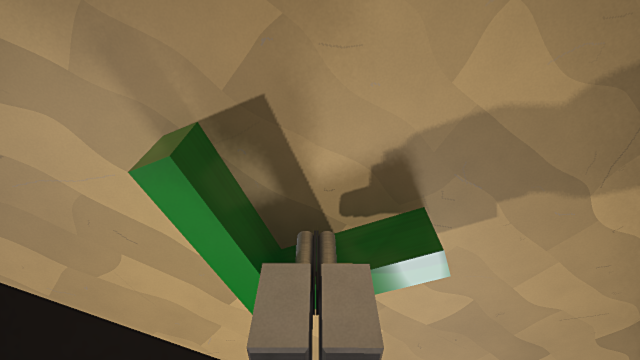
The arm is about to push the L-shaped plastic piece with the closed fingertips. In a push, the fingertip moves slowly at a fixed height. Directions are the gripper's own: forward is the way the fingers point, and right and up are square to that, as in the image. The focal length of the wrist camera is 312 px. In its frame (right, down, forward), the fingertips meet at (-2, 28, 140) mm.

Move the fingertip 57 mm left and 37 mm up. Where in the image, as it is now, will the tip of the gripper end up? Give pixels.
(168, 170)

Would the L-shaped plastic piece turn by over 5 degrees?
Yes.

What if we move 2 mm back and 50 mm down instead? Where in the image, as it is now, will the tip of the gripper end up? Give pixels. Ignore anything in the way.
(315, 313)
